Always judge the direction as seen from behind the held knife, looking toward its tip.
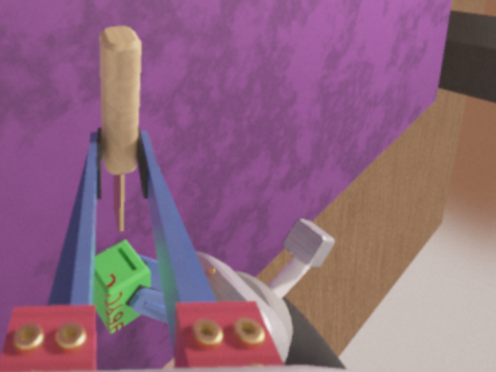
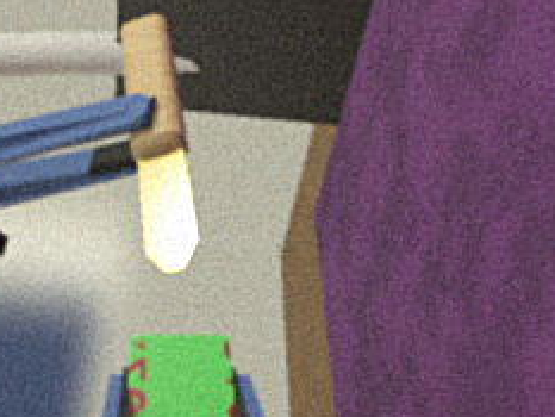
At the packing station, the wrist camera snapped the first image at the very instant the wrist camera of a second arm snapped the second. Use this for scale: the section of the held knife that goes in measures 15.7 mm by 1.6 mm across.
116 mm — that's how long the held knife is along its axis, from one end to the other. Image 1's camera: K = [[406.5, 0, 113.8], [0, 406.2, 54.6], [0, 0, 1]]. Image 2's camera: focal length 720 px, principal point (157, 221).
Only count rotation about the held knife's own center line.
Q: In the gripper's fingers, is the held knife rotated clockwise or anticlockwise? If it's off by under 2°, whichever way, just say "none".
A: anticlockwise
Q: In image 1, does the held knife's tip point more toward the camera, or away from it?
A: away
